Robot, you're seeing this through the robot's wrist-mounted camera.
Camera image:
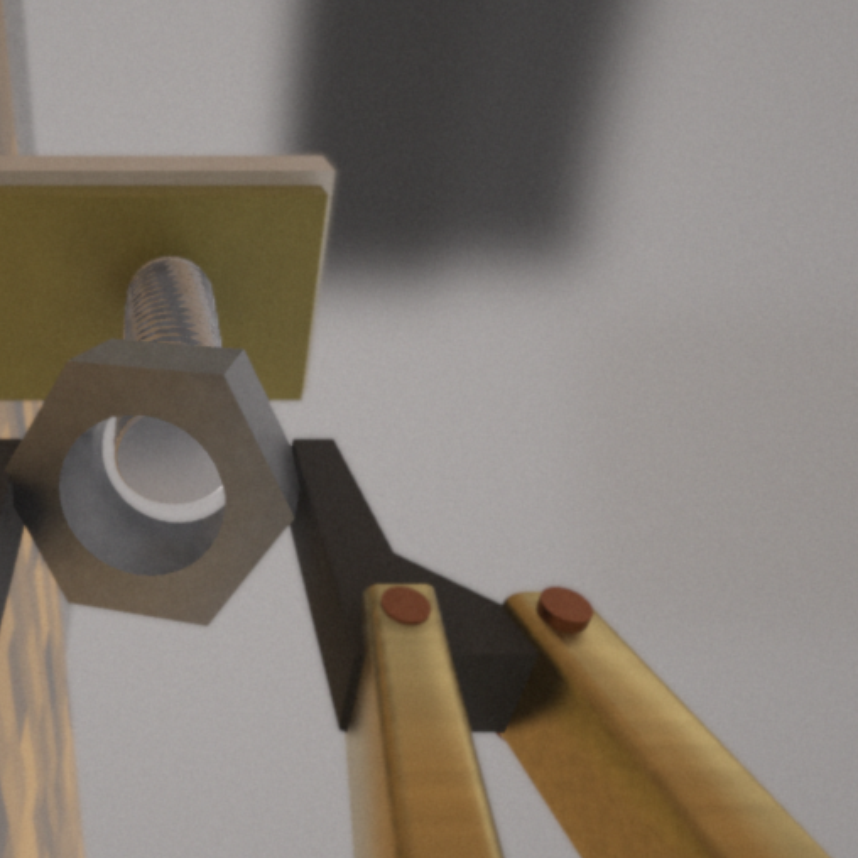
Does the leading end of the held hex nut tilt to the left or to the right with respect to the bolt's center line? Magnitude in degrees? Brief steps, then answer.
Leading end at [171, 454]
10 mm back along its center line: [154, 478]
If it were straight, that would be at [172, 498]
The difference has a component of 18.0 px to the left
At about 7.67 px/mm, that's 18.0 / 7.67 = 2.3 mm
Its back end leans asin(2.3 / 10) = 13° that way, so its leading end points to the right
=> 13° right
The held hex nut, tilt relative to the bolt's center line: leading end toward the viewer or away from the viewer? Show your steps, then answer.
Leading end at [171, 454]
10 mm back along its center line: [154, 478]
If it were straight, that would be at [172, 498]
The difference has a component of 17.5 px toward the viewer
At about 6.08 px/mm, that's 17.5 / 6.08 = 2.9 mm
Its back end leans asin(2.9 / 10) = 17° that way, so its leading end points away from the viewer
=> away
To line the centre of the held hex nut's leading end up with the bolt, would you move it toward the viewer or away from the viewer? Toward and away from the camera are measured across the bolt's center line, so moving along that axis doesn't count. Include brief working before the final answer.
Leading end at [171, 454], bolt at [175, 458]
Gap along the axis ≈ 6.8 mm
Pushed straight on, it lands at [170, 428]
Its miss has a component of 30.1 px toward the viewer
Scale that way ≈ 5.41 px/mm
Offset = 30.1 / 5.41 = 5.6 mm
=> away
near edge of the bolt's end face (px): [174, 409]
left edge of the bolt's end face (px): [117, 460]
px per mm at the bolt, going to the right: 6.5
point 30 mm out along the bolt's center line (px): [181, 604]
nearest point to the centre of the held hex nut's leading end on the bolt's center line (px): [176, 485]
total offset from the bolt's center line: 5.6 mm
